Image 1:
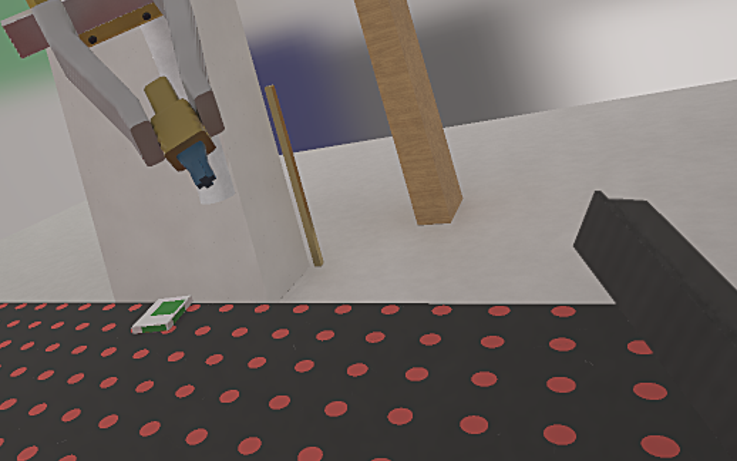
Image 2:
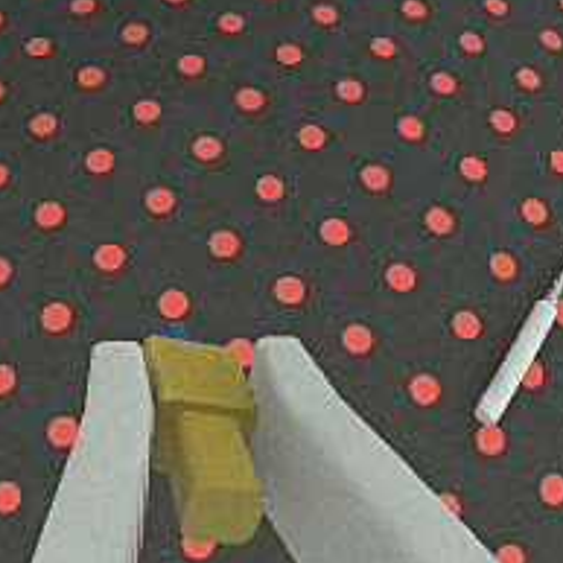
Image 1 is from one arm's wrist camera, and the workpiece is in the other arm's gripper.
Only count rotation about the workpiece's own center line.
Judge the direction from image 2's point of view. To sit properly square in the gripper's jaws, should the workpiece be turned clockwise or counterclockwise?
Counterclockwise
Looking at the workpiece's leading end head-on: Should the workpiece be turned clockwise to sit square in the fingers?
Yes
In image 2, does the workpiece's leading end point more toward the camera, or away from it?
Away
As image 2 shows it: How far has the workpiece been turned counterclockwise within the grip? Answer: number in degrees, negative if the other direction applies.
-11
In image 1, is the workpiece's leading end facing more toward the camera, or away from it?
Toward
